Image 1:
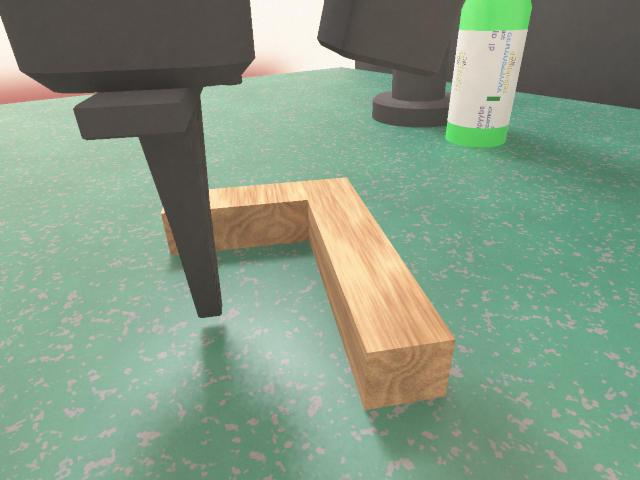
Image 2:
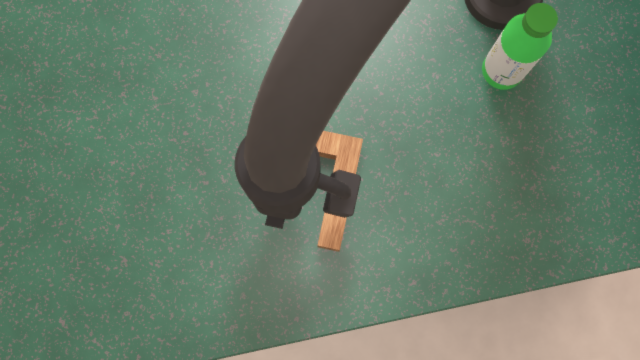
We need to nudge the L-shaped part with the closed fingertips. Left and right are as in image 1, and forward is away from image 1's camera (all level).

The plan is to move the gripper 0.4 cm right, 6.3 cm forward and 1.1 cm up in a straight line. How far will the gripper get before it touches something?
About 5.1 cm
